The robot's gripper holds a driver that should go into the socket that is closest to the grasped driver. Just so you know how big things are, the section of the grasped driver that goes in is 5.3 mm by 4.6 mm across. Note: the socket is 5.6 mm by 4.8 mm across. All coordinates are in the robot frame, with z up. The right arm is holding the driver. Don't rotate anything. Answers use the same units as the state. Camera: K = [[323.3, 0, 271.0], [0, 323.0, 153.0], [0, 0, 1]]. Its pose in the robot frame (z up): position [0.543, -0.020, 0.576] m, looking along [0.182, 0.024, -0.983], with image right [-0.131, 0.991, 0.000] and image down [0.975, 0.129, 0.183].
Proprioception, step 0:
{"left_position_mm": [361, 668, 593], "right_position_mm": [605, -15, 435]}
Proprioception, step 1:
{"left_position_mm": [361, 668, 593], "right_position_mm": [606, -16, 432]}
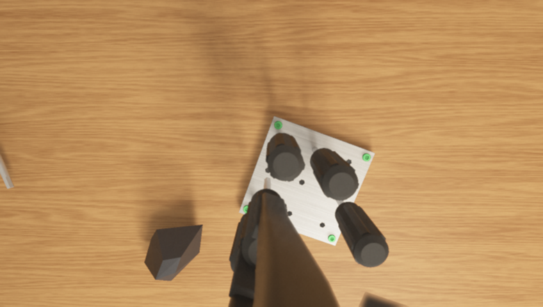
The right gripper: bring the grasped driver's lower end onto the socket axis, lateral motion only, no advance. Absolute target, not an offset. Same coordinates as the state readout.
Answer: [606, -16, 432]

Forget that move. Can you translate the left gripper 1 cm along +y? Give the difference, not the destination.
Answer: [0, 10, 0]

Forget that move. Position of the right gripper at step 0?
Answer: [605, -15, 435]
